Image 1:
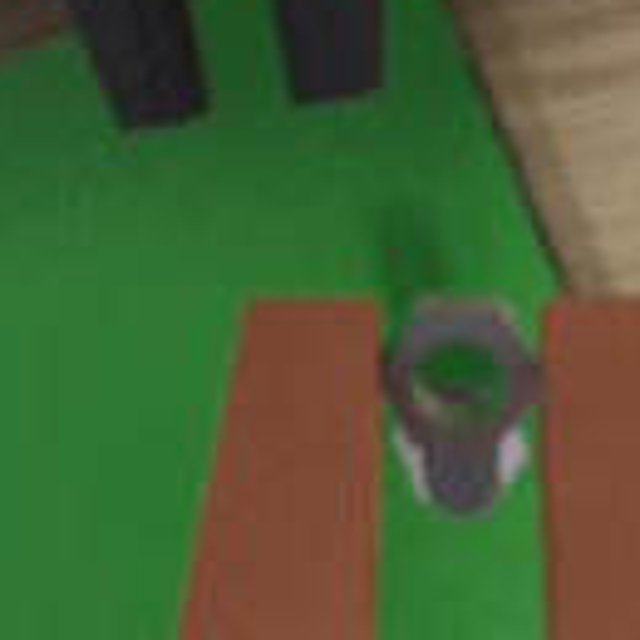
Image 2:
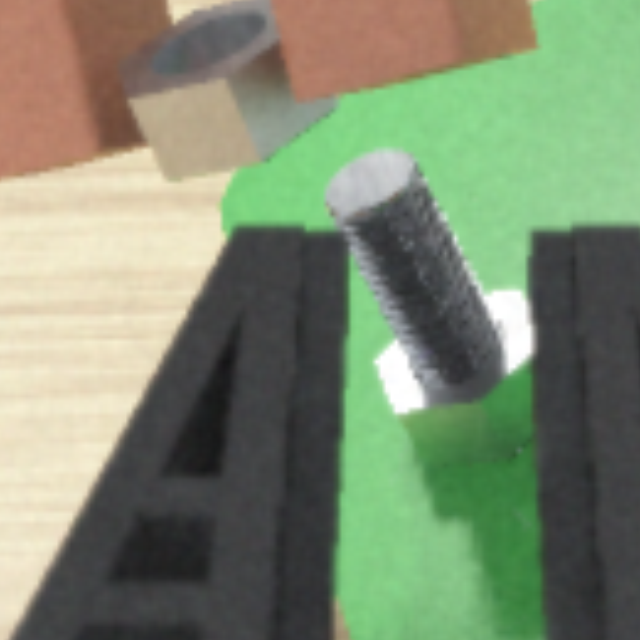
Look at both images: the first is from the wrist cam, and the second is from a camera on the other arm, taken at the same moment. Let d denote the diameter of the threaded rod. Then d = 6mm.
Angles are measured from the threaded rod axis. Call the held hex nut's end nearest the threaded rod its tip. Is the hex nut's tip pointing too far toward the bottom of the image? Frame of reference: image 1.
No
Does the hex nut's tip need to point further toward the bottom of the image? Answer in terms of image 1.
Yes
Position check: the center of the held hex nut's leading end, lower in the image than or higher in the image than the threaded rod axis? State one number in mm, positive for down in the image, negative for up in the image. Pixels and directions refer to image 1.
-11.2
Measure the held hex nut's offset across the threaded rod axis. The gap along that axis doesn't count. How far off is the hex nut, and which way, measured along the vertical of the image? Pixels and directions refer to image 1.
11.2 mm toward the top
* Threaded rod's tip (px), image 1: x=462, y=480
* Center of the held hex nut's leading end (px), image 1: x=457, y=359
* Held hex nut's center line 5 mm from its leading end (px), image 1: x=457, y=382
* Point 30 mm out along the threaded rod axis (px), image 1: x=467, y=586
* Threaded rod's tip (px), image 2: x=368, y=180
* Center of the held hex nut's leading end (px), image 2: x=246, y=129
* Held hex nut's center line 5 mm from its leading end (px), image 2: x=209, y=44
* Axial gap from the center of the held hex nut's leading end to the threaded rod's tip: 12.5 mm
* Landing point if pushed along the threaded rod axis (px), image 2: x=343, y=306
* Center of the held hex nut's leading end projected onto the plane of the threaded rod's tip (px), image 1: x=456, y=334
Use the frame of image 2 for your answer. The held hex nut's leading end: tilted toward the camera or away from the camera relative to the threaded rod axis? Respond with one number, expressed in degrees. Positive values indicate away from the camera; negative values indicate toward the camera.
-8
